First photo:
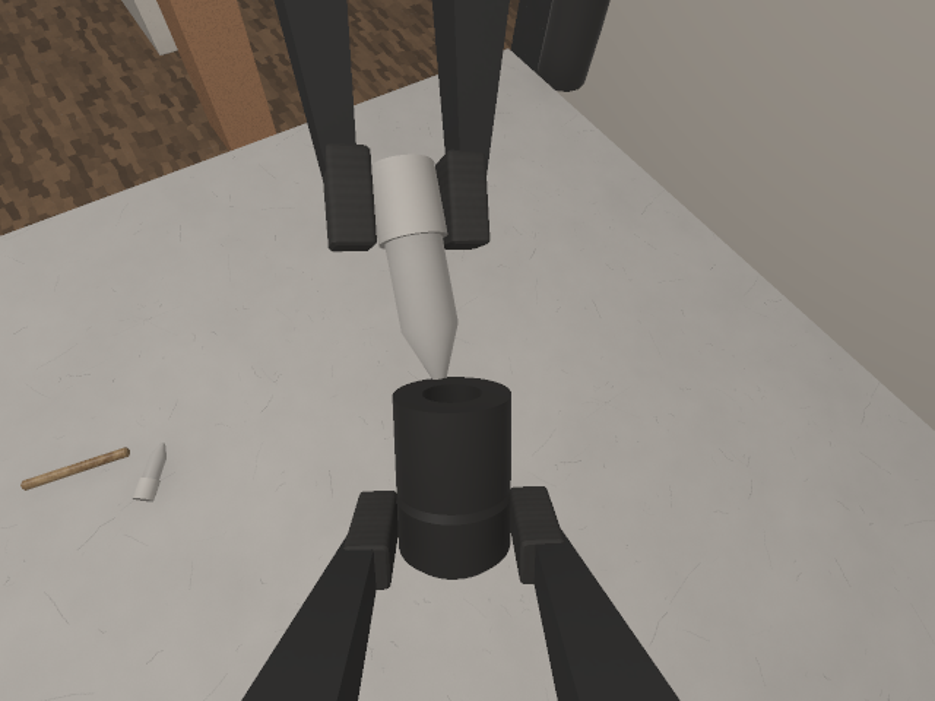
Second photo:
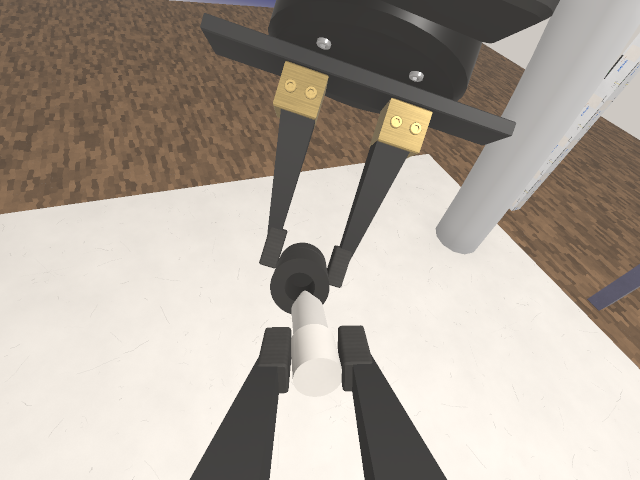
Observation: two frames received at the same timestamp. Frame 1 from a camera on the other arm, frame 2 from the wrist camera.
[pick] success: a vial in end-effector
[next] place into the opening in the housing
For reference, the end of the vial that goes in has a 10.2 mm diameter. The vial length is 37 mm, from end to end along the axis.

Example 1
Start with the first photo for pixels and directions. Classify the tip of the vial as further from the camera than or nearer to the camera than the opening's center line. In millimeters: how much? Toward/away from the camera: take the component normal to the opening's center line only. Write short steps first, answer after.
The first photo: tip at (439, 378), opening at (452, 392)
The second photo: tip at (304, 293), opening at (299, 287)
Let g be the gap along the axis, d the offset away from the first photo's camera, and s the offset to the right in the first photo
s ≈ -2.2 mm
In the first photo it looks 2.6 mm out along the axis: 0.95 g + 0.3 d = 2.6
In the second photo it looks 2.0 mm out along the axis: 0.32 g + 0.93 d - 0.17 s = 2.0
Solving: g = 2.5 mm, d = 0.9 mm
Final answer: further, 0.9 mm
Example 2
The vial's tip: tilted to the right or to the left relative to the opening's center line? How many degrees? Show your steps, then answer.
Tip at (439, 378)
30 mm back along its center line: (407, 210)
If it were straight, that would be at (435, 202)
The difference has a component of 29.2 px to the left
At about 5.91 px/mm, that's 29.2 / 5.91 = 4.9 mm
Its tail end leans asin(4.9 / 30) = 9° that way, so its tip points to the right
Final answer: right, 9°
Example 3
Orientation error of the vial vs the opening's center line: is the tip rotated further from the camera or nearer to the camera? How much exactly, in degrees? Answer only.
nearer, 11°
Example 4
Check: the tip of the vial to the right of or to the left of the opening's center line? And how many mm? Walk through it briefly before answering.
Tip at (439, 378), opening at (452, 392)
Gap along the axis ≈ 2.4 mm
Pushed straight in, it lands at (439, 391)
Its miss has a component of 12.2 px to the left
Scale that way ≈ 5.66 px/mm
Offset = 12.2 / 5.66 = 2.2 mm
Final answer: left, 2.2 mm
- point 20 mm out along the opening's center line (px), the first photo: (450, 278)
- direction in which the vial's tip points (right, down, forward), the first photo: [0.18, 0.98, 0.02]
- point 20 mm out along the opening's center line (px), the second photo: (297, 309)
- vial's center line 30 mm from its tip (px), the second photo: (314, 355)
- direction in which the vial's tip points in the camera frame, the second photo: [-0.13, -0.38, 0.92]
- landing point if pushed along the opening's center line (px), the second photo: (305, 291)
